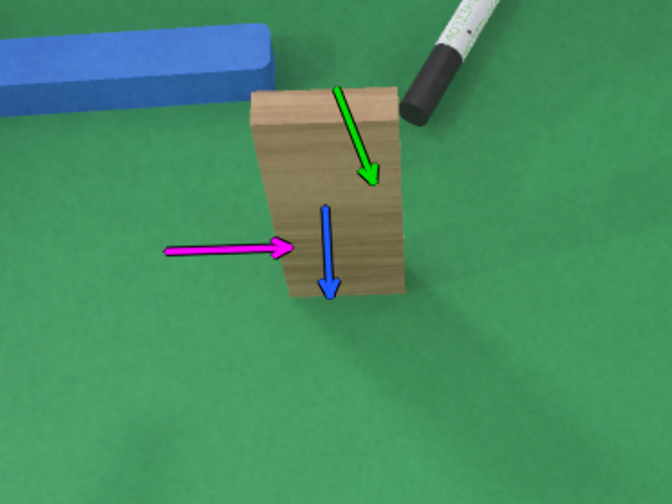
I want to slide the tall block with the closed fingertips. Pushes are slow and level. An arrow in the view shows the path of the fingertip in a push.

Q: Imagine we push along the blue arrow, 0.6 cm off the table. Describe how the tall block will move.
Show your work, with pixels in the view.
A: The push goes from (325, 208) to (329, 295).
In the view, it goes mostly down.
The center of mass is at (337, 204). Projected to the push's height, it's at (346, 274).
The push's line passes left of the center of mass.
Pushing down, left of the center of mass, turns it counterclockwise.
Answer: It slides, and turns counterclockwise by about 55° (seen from above).
